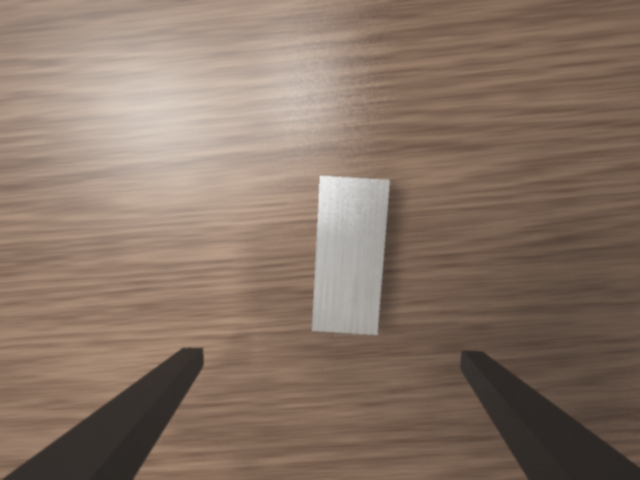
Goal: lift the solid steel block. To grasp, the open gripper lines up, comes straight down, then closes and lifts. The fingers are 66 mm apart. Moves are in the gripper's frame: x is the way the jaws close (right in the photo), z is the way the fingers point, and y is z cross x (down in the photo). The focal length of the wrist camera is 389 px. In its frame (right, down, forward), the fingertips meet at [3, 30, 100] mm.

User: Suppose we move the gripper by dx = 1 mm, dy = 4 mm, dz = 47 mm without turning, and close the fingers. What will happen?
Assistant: It's held firmly, and lifts cleanly.
